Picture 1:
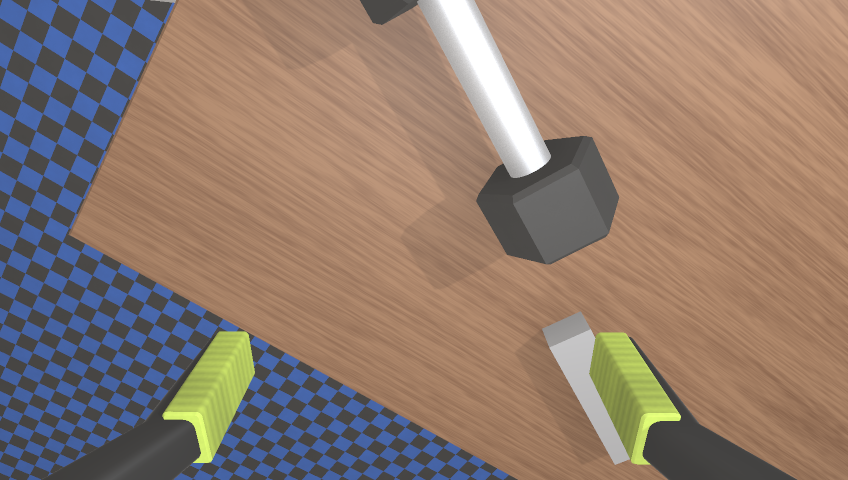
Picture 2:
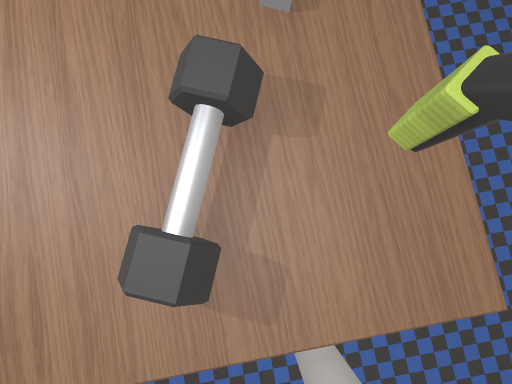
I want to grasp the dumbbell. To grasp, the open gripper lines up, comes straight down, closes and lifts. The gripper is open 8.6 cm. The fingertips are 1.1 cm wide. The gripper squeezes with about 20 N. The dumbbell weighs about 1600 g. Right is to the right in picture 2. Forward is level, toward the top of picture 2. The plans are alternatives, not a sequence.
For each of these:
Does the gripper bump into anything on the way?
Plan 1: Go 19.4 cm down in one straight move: Yes.
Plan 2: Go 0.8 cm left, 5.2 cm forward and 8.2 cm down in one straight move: No.
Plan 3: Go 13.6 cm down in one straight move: Yes.
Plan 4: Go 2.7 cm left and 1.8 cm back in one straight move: No.
